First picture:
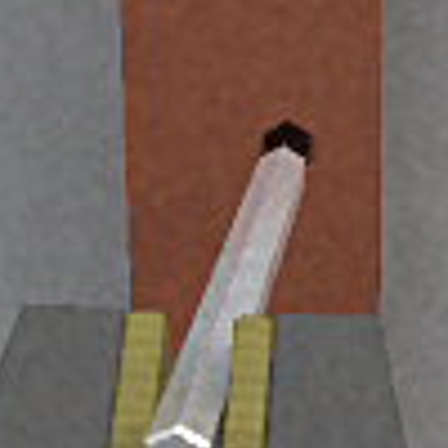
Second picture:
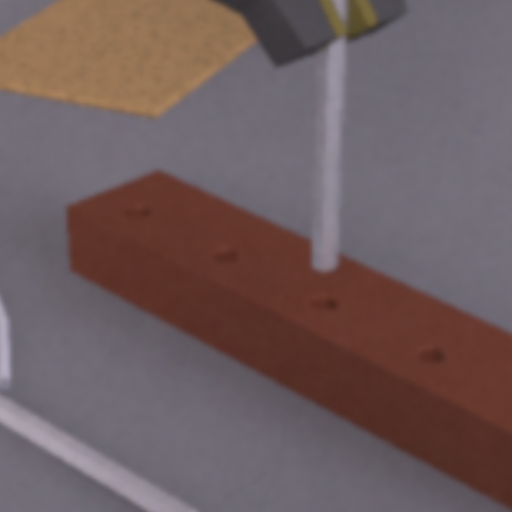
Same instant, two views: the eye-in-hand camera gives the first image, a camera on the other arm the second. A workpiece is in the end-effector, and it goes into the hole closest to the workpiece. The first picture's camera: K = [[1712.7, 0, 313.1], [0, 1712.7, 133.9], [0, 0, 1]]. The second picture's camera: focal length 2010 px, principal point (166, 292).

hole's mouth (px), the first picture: (286, 150)
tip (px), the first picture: (283, 169)
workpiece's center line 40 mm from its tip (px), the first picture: (207, 377)
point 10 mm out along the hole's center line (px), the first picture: (278, 187)
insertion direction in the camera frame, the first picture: [0.06, -0.30, 0.95]
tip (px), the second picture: (324, 266)
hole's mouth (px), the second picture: (323, 302)
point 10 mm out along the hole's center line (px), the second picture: (323, 248)
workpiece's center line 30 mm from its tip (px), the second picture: (330, 95)
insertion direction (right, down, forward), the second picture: [0.04, 0.88, 0.48]
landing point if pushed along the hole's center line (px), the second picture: (324, 303)
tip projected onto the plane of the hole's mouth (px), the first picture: (288, 144)
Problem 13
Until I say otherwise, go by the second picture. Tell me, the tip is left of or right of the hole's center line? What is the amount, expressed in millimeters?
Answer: right, 0.3 mm
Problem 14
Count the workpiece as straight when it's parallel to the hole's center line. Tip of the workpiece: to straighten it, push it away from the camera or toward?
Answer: Away
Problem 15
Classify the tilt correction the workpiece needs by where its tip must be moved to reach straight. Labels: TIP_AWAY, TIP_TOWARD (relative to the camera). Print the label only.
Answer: TIP_AWAY
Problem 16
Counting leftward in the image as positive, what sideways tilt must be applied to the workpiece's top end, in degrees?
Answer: 1.7°
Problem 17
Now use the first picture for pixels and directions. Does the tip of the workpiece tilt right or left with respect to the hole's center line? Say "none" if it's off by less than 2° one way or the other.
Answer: right
